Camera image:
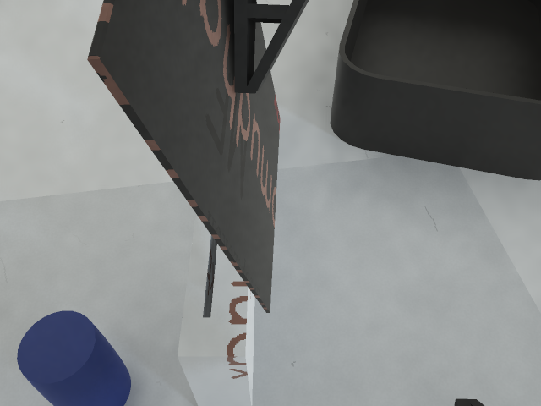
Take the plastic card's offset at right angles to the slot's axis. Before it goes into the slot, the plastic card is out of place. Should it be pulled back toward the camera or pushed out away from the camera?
Pushed out

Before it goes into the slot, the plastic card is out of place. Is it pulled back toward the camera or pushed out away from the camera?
Pulled back

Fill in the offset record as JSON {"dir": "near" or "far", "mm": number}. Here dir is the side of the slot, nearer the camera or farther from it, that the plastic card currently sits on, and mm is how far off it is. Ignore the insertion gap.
{"dir": "near", "mm": 6.9}

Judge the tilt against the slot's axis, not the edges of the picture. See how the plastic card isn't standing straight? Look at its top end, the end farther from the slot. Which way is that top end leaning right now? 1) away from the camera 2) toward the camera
2

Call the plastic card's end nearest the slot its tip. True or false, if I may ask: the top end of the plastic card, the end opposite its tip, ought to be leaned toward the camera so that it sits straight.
False

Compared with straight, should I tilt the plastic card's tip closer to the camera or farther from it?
Closer to the camera.

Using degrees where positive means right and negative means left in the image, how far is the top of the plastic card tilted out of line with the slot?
-8.9°

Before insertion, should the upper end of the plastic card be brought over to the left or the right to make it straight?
right

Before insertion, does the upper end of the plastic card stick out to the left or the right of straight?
left

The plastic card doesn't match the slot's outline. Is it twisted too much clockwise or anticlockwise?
clockwise

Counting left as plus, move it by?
16.5 mm

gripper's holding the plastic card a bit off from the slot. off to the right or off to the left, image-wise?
to the right
